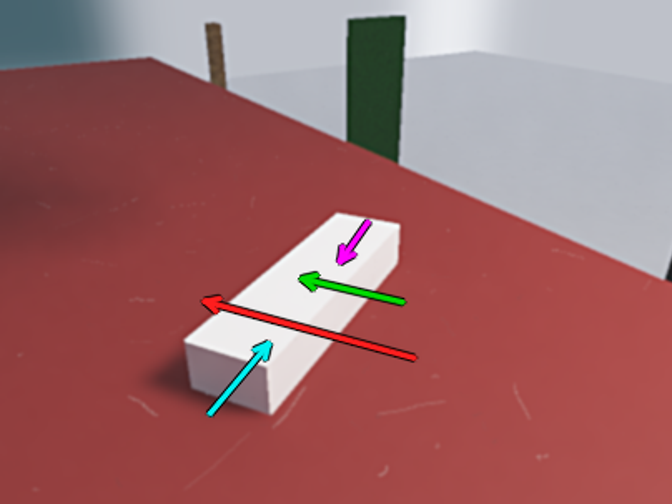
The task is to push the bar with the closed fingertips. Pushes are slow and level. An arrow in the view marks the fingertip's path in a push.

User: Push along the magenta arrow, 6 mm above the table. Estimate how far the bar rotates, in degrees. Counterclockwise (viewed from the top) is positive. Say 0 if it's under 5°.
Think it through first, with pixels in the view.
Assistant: The push goes from [367, 222] to [340, 261].
In the view, it goes mostly down.
The center of mass is at [310, 294]. Projected to the push's height, it's at [311, 303].
The push's line passes through the center of mass.
Pushing down, through the center of mass, slides it with almost no turn.
Answer: 0
